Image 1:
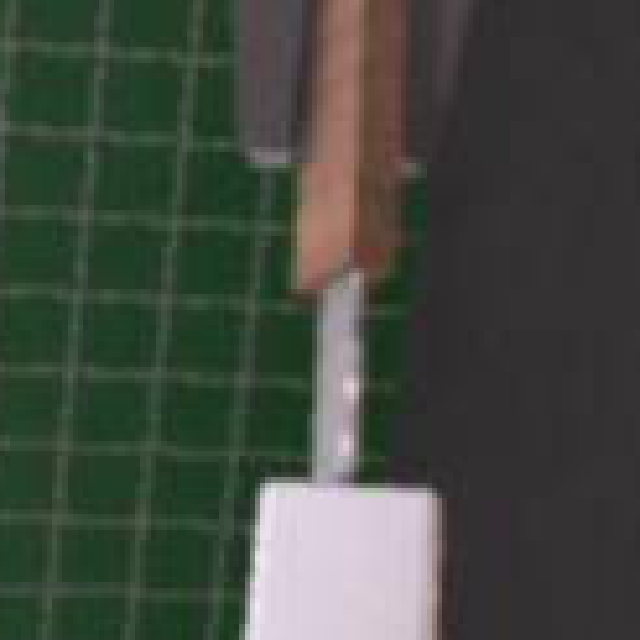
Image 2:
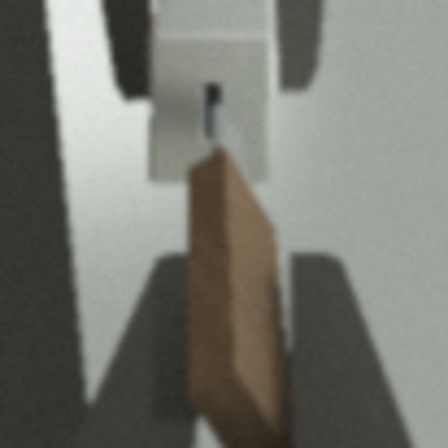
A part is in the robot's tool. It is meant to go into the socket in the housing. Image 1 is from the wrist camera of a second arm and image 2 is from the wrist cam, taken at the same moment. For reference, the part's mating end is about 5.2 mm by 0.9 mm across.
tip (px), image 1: [334, 478]
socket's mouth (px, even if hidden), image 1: [354, 516]
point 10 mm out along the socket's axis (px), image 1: [366, 378]
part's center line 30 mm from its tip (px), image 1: [353, 80]
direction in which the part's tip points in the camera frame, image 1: [-0.02, 0.91, -0.42]
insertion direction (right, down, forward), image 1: [-0.06, 0.87, -0.49]
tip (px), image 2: [227, 126]
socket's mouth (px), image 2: [210, 112]
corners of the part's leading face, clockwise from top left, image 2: [209, 106], [218, 101], [245, 145], [237, 150]
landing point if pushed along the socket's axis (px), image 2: [228, 112]
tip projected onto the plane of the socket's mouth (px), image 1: [331, 515]
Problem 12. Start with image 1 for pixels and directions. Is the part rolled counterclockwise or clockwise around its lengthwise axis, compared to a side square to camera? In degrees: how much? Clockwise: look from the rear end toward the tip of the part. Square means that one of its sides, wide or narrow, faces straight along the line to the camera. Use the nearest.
Unclear from this view: probably between 18 deg counterclockwise and 51 deg counterclockwise. A closer look or another angle would help.
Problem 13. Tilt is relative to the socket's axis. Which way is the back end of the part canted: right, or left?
It's canted left.
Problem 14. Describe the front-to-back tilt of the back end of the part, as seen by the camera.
Leaning toward the camera
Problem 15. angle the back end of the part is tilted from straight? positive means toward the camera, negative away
+4°
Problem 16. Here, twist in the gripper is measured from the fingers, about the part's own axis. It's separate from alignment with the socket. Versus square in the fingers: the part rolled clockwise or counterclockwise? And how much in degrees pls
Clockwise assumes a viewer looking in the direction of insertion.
counterclockwise, 31 deg
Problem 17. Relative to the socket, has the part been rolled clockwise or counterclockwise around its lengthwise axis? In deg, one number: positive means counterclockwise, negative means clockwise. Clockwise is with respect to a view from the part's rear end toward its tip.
31
